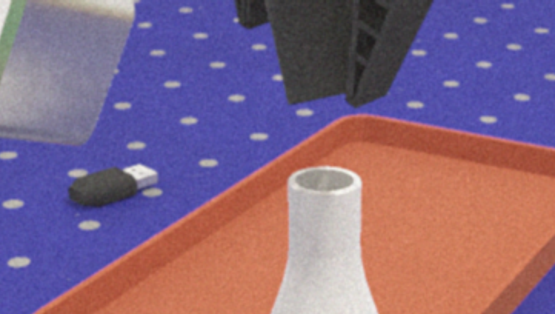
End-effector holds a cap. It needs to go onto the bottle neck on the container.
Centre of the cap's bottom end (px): [334, 95]
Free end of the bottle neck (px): [324, 179]
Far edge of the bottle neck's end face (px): [324, 166]
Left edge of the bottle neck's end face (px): [288, 179]
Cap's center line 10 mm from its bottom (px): [325, 49]
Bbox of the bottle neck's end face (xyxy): [288, 166, 361, 193]
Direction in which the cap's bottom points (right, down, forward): [0.20, 0.94, 0.26]
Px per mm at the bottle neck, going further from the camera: 1.6
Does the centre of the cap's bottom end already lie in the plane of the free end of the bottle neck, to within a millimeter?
No
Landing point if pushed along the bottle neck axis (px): [334, 183]
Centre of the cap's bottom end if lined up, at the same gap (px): [324, 91]
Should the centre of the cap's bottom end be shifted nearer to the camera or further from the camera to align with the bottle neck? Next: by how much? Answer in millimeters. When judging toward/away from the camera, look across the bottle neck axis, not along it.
Further, 2.4 mm
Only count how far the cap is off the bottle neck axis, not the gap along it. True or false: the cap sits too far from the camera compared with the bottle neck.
False
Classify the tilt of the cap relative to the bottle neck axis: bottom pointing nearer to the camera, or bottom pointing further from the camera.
Nearer
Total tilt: 21 deg
